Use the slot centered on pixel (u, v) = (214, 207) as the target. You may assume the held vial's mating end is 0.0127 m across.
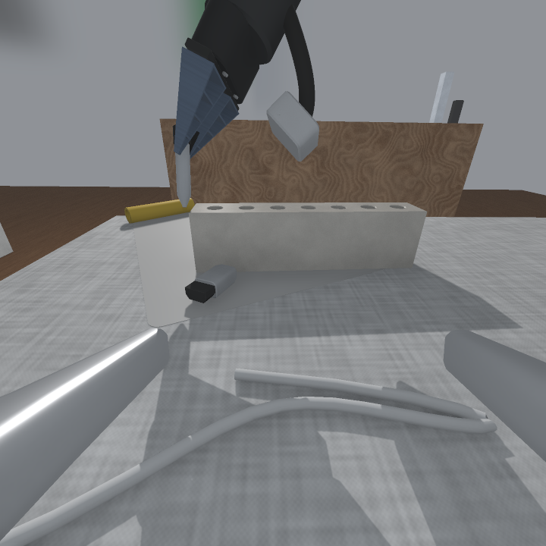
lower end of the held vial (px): [184, 207]
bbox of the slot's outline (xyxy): [207, 206, 222, 209]
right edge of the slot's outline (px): [222, 207]
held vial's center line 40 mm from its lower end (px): [182, 163]
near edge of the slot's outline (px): [215, 209]
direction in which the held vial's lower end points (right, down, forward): [0.01, 1.00, 0.09]
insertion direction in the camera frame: [-0.01, 0.89, 0.45]
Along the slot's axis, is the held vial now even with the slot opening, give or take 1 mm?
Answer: yes
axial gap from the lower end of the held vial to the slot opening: 1 mm
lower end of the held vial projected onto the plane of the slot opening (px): [184, 208]
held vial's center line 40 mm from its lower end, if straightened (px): [178, 161]
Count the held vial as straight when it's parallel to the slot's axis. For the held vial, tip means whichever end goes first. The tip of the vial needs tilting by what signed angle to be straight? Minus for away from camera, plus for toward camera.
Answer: -21°
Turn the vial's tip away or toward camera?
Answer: away
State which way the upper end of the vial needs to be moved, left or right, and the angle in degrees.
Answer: Left, 4 degrees
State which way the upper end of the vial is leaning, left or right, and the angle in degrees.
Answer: Right, 4 degrees
